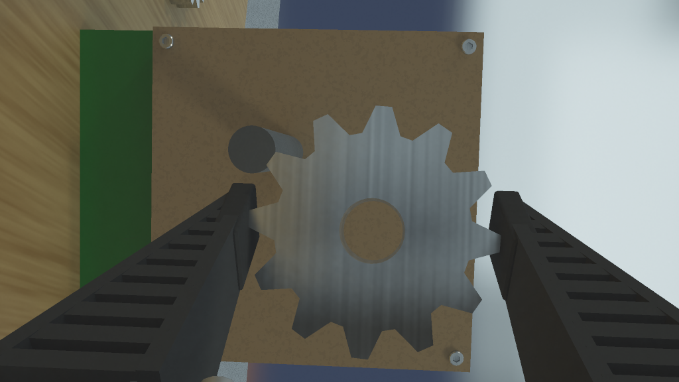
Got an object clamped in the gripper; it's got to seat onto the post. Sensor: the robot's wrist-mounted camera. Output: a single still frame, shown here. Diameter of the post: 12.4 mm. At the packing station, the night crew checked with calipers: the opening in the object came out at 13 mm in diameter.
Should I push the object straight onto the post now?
No. Tilt the object's rear end 7 degrees down in the image, pivoting on its leading end. Move the object 31.1 mm left and 18.1 mm up in the image. Then slide it straight on.
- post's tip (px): (251, 149)
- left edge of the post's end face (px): (228, 149)
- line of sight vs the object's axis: 1 degree
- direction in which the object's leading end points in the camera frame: [0.08, 0.06, 0.99]
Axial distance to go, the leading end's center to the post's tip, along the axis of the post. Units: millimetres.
Can't tell exactly when looking along the axis: about 15 to 31 mm. A look from the side would settle it.
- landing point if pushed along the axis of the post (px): (372, 219)
